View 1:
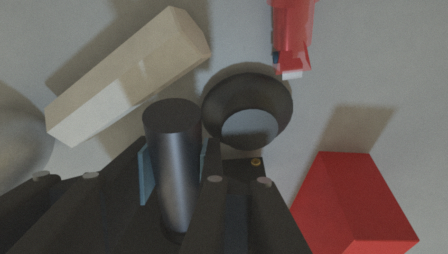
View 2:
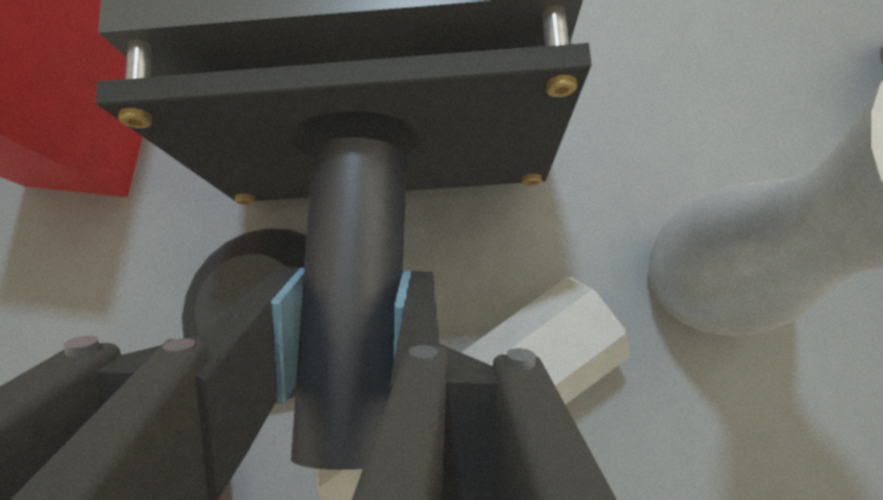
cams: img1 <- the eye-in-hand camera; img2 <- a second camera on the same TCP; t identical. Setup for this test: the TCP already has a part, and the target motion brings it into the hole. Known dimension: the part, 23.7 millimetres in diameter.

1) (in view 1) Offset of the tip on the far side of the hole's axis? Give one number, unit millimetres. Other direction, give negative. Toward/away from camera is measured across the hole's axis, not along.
-1

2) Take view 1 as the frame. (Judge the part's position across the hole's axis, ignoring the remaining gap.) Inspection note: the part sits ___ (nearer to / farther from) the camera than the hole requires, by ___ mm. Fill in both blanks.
Nearer to, 1 mm

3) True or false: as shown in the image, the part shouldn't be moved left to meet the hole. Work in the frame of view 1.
True

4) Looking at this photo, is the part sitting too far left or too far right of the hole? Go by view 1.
It's sitting too far left.

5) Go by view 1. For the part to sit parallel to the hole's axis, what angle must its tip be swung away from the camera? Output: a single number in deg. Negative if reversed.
+1

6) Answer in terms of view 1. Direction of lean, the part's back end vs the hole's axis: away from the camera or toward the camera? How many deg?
away, 1°

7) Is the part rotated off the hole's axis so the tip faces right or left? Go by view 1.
left

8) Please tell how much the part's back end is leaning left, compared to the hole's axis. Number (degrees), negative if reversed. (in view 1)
-5

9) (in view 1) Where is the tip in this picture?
[184, 216]

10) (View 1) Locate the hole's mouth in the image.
[187, 217]

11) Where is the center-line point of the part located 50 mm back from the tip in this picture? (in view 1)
[176, 154]

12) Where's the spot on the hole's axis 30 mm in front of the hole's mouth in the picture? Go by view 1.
[179, 187]

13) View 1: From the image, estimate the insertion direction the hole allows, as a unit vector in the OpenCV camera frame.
[0.06, 0.74, 0.67]

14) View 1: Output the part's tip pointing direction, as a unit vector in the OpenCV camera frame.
[-0.02, 0.77, 0.64]

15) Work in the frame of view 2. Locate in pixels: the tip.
[360, 154]

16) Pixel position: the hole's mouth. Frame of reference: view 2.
[356, 140]

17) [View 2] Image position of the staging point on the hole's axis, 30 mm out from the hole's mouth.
[358, 254]

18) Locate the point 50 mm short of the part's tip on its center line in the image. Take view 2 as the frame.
[349, 355]

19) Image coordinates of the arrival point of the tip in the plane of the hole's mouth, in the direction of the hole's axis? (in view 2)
[360, 137]

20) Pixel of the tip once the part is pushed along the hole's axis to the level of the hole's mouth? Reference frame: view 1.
[185, 220]
